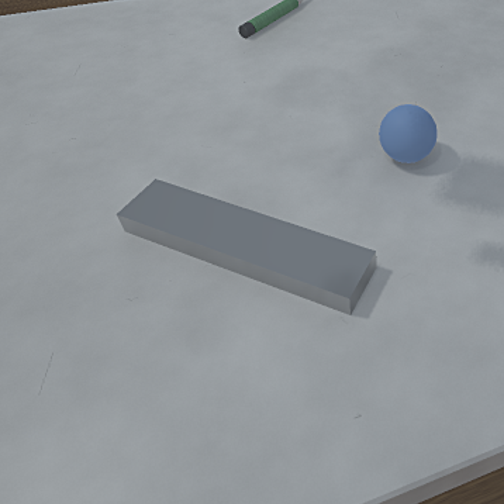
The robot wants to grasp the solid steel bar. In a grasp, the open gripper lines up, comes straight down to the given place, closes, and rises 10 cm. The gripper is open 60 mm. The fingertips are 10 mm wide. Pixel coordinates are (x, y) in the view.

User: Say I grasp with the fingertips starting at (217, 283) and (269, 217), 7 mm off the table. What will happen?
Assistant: It's held firmly, and lifts cleanly.
